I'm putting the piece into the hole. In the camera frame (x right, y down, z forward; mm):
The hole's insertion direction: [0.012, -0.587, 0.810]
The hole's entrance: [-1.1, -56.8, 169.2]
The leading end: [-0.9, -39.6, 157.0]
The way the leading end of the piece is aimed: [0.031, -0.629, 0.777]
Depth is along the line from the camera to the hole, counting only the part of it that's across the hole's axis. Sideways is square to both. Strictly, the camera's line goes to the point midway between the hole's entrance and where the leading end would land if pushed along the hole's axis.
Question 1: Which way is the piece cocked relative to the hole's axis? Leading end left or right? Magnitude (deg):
Right, 1 degree
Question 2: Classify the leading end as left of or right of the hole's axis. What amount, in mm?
Right, 0.8 mm
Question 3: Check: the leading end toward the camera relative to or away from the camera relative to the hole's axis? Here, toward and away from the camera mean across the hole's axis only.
Away
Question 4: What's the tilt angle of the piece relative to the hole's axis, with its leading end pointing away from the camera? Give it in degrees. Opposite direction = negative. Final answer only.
-3
